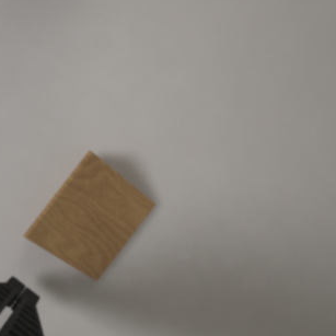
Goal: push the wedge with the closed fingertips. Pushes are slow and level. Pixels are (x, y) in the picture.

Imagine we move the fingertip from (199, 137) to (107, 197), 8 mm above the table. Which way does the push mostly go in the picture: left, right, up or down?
left

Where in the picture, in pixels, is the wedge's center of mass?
(84, 211)

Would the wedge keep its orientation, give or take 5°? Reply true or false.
true
